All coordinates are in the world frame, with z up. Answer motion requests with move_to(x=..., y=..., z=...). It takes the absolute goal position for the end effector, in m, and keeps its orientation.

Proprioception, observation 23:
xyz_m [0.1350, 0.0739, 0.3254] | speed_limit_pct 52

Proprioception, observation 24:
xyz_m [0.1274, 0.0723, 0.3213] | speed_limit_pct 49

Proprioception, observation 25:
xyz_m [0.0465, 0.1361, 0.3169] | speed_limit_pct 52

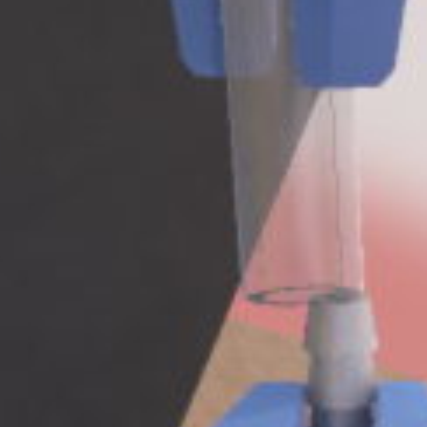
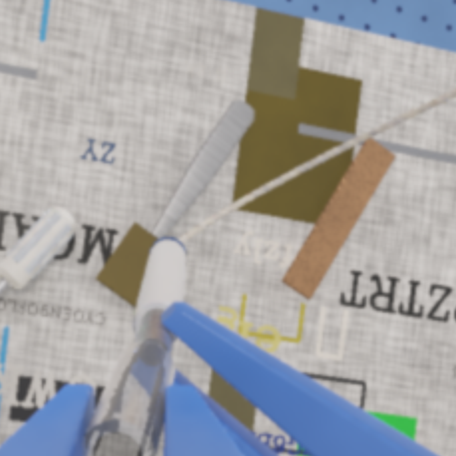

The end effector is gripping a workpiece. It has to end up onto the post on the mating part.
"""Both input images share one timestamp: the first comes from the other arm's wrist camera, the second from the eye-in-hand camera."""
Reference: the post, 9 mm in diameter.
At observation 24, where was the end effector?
[0.1274, 0.0723, 0.3213]
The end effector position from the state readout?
[0.0465, 0.1361, 0.3169]
